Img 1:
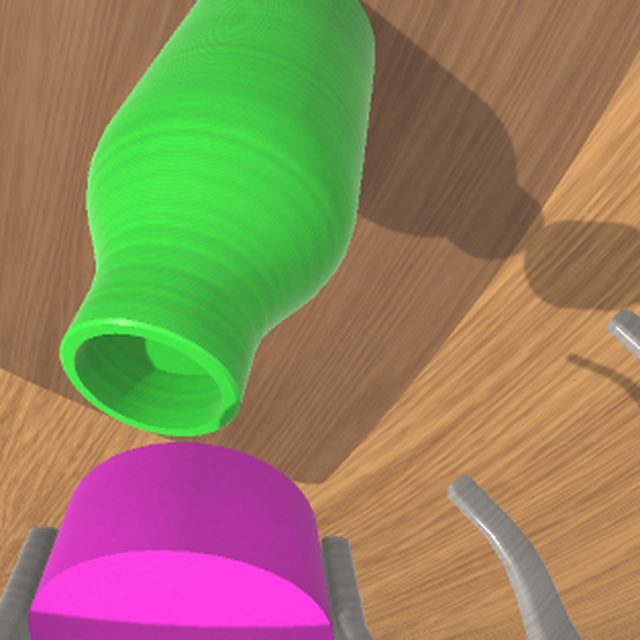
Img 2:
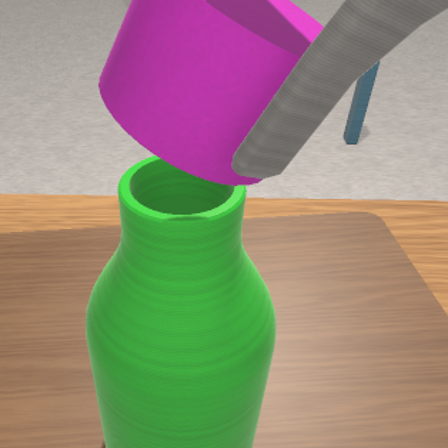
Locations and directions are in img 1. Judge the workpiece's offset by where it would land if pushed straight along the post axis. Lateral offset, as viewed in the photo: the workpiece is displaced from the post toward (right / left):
Right

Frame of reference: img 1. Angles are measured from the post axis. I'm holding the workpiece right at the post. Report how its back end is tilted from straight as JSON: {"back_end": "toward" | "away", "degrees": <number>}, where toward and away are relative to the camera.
{"back_end": "toward", "degrees": 27}

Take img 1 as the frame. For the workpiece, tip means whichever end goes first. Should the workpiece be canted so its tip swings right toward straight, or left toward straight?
Right

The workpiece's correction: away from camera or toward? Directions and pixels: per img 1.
Toward the camera.

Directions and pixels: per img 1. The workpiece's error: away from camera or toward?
Away from the camera.

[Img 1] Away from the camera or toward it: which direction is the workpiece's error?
Away from the camera.
